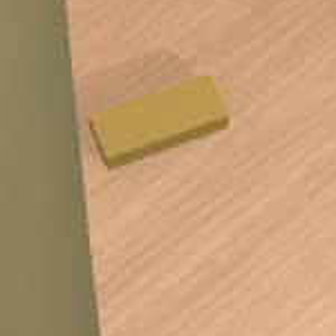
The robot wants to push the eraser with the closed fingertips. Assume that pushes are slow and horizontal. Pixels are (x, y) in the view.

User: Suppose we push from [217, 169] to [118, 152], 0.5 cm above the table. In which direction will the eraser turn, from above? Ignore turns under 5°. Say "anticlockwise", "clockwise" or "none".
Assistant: clockwise
